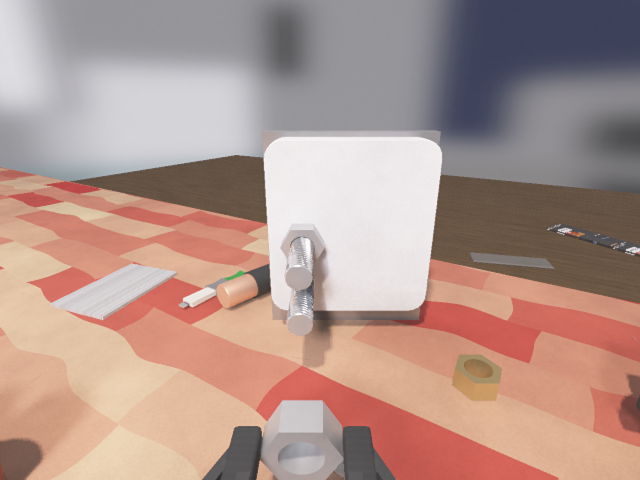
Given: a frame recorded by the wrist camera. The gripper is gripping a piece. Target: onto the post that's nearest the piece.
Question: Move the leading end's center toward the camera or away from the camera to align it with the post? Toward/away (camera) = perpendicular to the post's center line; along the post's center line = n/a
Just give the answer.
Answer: Away
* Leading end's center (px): x=303, y=424
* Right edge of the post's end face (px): x=312, y=326
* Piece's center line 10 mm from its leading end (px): x=301, y=458
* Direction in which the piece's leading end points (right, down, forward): [0.00, -0.39, 0.92]
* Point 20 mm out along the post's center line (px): x=296, y=355
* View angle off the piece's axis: 50 degrees
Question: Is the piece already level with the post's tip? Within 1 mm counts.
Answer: No
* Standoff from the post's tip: 54.7 mm
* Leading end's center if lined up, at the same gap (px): x=289, y=435
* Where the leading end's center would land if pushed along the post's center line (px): x=308, y=317
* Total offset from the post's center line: 5.7 mm
